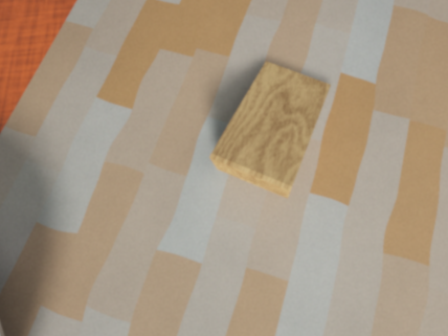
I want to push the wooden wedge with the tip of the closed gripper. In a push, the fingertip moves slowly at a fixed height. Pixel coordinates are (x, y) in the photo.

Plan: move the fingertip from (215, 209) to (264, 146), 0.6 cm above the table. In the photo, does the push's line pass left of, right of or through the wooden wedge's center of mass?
Through it

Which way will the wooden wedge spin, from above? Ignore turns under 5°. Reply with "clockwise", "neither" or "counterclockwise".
neither
